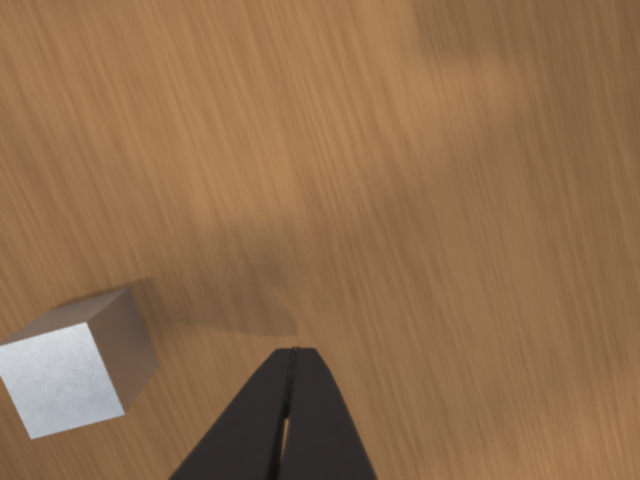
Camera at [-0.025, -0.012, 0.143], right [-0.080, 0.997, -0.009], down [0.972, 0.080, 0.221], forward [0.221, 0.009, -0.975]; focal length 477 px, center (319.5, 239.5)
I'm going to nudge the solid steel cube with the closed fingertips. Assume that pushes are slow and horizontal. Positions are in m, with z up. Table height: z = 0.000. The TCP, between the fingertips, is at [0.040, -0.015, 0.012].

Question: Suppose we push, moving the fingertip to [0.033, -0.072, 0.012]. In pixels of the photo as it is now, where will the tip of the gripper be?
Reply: [101, 316]

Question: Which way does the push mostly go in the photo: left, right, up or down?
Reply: left

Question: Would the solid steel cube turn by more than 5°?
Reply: Yes.
